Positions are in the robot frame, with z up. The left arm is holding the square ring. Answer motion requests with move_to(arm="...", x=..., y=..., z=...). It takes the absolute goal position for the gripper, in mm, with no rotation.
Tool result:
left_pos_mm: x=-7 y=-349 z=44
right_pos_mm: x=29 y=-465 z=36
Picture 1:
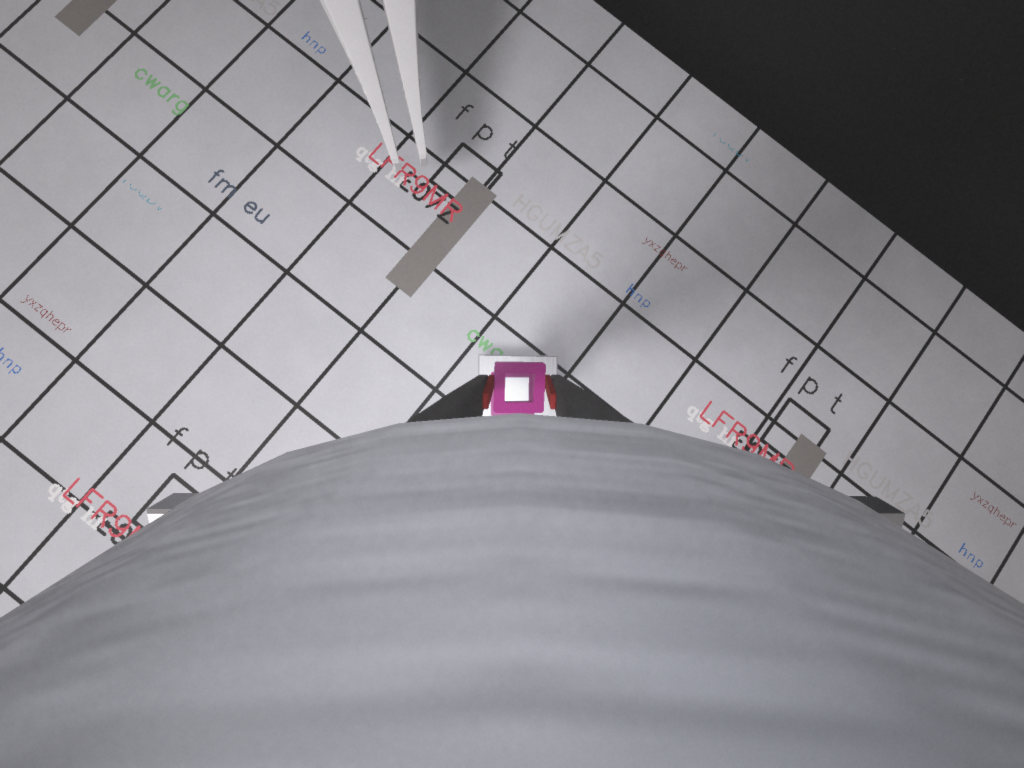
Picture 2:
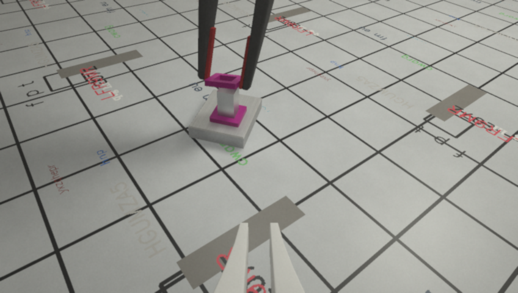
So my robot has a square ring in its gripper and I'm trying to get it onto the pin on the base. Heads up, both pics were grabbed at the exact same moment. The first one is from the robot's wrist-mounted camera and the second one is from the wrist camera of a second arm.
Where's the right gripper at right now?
x=29 y=-465 z=36
